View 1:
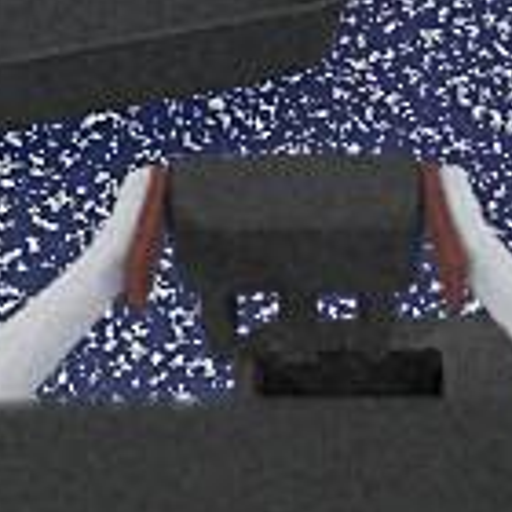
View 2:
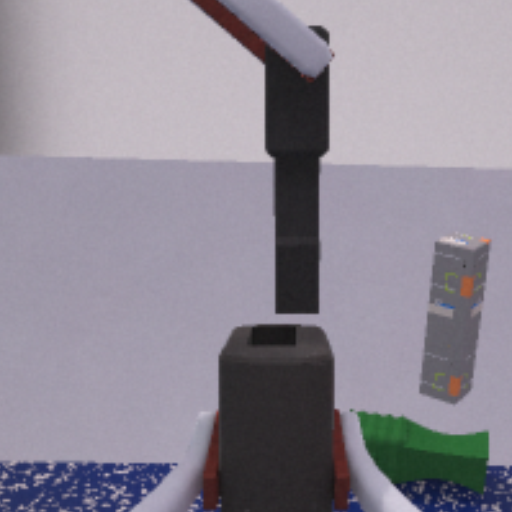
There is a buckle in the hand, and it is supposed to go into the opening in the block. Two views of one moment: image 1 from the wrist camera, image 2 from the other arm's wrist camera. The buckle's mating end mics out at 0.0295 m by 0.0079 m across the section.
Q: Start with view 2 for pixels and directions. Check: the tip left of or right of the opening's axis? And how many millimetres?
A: 4.3 mm right

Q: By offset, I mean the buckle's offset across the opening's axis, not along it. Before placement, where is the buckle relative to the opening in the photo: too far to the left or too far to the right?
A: It's too far to the right.

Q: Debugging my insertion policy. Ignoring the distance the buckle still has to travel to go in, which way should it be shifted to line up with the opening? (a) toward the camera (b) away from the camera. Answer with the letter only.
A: a

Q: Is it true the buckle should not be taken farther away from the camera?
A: Yes

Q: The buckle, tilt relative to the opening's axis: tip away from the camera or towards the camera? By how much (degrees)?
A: 4° away

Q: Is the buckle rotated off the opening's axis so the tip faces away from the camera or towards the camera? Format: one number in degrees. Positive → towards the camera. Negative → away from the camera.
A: -4

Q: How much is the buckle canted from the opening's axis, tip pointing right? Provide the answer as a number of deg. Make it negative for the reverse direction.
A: 0

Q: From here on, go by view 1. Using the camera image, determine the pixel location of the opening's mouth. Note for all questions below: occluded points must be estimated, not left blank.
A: (347, 376)

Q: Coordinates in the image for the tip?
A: (299, 338)

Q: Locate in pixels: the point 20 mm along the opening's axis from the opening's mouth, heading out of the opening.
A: (341, 325)

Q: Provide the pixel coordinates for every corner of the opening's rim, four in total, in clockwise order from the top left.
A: (253, 352), (441, 347), (445, 401), (252, 405)

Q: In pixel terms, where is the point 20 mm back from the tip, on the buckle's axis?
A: (297, 284)

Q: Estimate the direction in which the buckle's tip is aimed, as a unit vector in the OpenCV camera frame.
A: [0.04, 0.59, 0.81]

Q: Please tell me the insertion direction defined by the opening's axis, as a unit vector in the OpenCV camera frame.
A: [0.10, 0.59, 0.80]

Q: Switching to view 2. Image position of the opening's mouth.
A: (273, 335)

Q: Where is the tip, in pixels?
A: (295, 303)

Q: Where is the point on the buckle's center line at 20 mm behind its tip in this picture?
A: (295, 198)

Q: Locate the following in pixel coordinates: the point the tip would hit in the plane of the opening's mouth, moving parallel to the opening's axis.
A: (295, 330)

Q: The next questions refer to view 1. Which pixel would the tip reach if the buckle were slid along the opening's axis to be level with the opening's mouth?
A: (302, 351)
